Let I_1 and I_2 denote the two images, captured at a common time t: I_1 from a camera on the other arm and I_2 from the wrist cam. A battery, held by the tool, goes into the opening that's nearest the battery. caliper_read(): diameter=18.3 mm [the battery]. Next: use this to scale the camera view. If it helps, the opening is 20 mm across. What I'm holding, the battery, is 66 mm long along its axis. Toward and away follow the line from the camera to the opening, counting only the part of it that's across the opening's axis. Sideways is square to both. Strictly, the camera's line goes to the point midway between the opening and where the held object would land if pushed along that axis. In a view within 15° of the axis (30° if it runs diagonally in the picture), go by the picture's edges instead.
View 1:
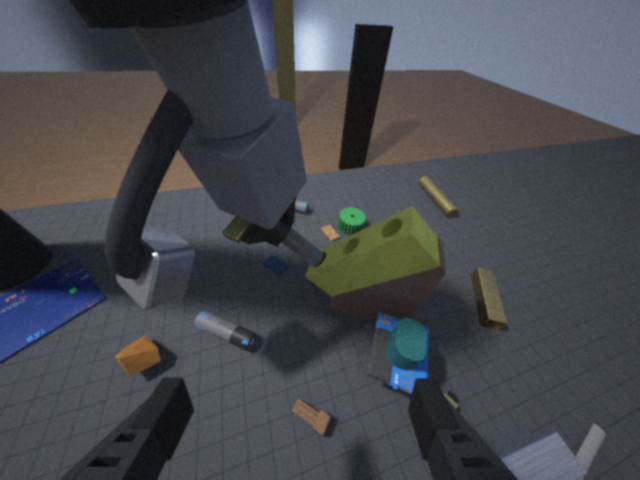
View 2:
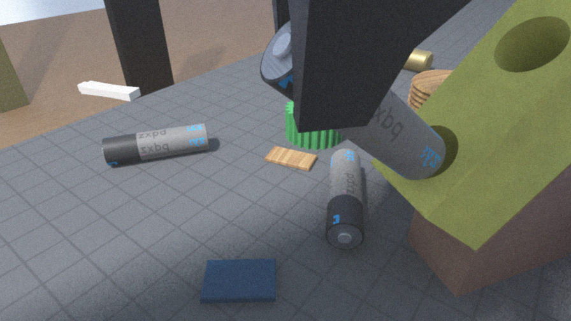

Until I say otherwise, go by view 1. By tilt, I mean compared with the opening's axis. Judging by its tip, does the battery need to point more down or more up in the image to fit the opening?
down

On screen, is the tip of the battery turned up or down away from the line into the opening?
up

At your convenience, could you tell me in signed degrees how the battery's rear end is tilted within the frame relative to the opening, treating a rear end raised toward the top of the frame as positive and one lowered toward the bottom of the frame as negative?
-2°

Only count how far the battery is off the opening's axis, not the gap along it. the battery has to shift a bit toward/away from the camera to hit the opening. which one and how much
toward, 3 mm

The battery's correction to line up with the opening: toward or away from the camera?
Toward

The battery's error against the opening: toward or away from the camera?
Away

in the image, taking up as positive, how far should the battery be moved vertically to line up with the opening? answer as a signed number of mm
+1 mm

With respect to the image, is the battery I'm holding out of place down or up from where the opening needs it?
down

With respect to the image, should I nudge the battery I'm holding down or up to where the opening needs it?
up
